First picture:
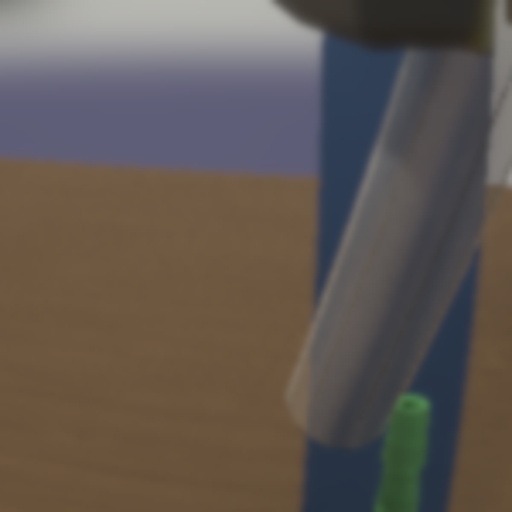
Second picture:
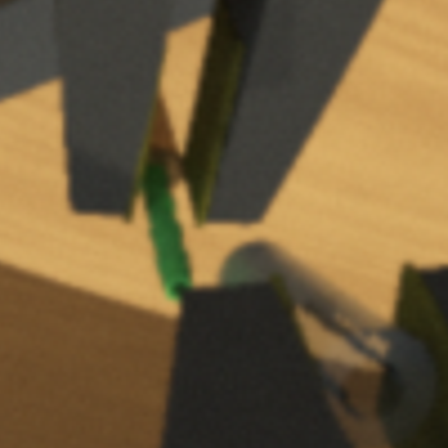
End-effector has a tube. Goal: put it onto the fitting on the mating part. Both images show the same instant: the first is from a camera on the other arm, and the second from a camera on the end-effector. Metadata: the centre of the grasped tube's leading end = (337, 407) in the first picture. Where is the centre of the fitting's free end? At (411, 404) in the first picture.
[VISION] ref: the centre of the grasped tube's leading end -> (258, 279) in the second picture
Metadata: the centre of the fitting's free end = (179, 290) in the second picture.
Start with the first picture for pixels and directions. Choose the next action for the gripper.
Tilt the tube's tail end 13° to the left and 23° away from the viewer, pivoting on its leading end. Move the tube 7 mm to the right and 5 mm away from the viewer. Then guide it straight on.
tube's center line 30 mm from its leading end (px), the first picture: (452, 133)
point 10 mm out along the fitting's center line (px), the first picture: (423, 304)
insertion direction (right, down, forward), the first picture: [-0.01, 0.99, 0.16]
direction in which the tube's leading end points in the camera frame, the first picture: [-0.12, 0.82, 0.56]
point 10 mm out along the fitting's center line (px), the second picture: (192, 344)
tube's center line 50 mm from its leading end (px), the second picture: (371, 389)
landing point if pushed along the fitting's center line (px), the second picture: (254, 269)
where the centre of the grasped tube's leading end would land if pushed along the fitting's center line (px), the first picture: (335, 426)
